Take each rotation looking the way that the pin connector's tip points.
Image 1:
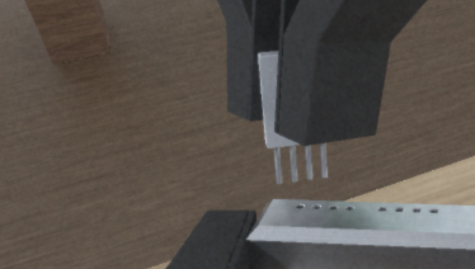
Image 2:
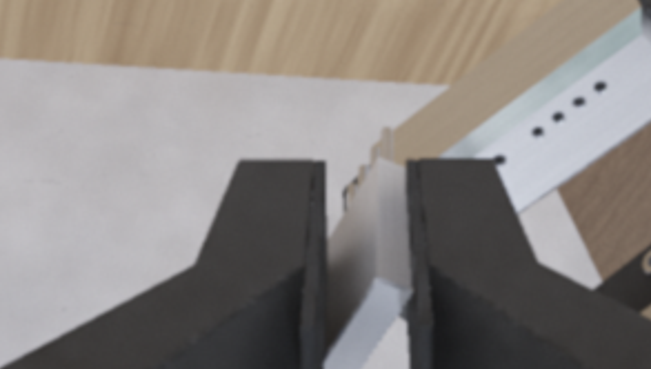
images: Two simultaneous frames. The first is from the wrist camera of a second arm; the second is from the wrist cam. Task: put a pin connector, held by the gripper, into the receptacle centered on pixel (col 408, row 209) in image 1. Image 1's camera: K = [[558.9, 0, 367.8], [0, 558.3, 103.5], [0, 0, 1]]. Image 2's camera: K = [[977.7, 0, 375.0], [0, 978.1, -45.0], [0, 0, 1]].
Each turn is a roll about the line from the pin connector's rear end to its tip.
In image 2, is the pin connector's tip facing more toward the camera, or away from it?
Away
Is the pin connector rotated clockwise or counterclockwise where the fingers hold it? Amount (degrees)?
Clockwise, 26 degrees
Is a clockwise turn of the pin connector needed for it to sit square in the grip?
No
